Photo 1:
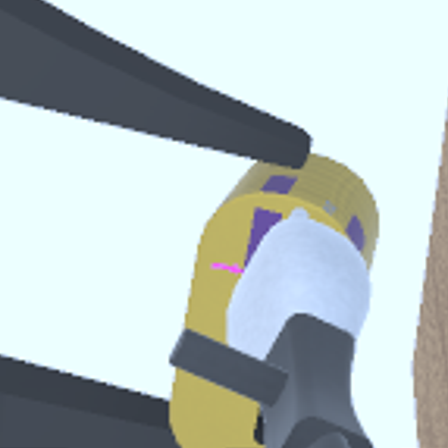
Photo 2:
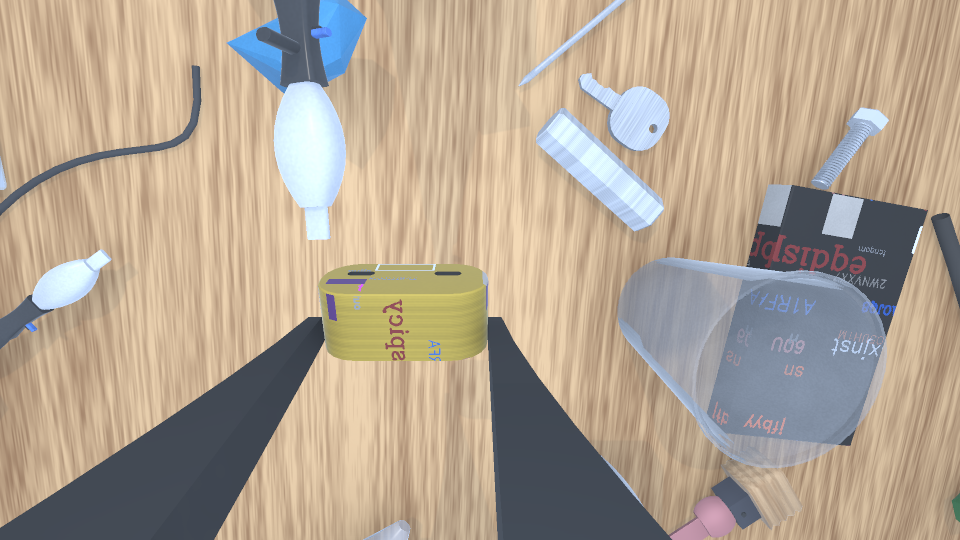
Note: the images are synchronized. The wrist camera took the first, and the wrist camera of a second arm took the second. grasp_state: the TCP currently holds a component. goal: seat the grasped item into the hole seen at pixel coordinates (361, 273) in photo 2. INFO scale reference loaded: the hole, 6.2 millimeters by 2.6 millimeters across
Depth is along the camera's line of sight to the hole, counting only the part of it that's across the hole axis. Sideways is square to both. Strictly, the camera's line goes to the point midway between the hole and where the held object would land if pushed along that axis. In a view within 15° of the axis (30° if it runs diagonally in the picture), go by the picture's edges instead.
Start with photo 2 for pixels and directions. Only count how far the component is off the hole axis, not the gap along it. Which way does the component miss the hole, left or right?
left
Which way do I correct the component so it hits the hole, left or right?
right
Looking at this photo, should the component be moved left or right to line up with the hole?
It should be moved right.
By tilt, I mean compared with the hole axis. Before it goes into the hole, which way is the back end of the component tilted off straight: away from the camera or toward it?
The back end is tilted 14° away from the camera.
